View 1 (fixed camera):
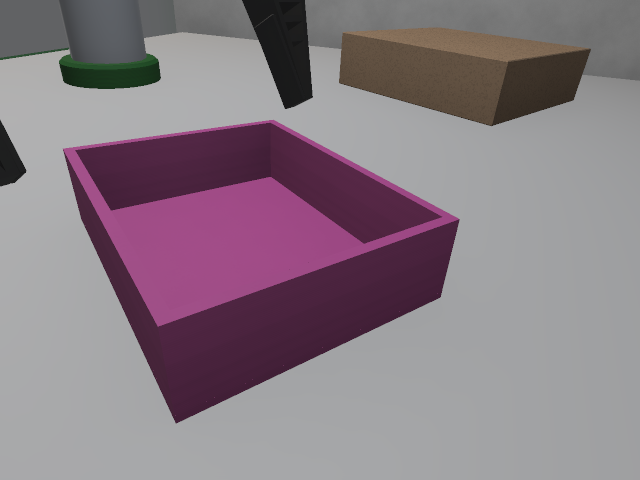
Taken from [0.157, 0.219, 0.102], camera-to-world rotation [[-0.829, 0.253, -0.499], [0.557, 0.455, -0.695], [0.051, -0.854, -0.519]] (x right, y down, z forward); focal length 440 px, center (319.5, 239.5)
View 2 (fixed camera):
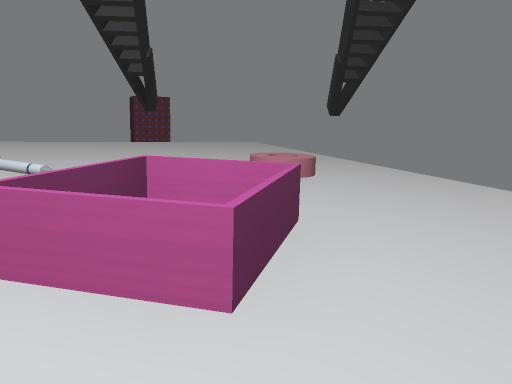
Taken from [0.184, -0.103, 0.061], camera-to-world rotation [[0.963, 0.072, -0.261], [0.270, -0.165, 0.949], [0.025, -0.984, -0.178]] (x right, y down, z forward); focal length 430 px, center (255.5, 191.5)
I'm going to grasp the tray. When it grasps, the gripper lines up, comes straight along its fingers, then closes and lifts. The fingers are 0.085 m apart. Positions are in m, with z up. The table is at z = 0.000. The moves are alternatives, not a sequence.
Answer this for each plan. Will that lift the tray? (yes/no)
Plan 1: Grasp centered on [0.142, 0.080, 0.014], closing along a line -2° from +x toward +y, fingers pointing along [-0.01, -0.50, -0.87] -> yes
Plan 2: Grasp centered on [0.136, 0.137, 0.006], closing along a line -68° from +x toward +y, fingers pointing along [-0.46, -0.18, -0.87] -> no
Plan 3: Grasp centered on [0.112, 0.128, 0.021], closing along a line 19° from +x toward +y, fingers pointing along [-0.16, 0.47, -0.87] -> yes
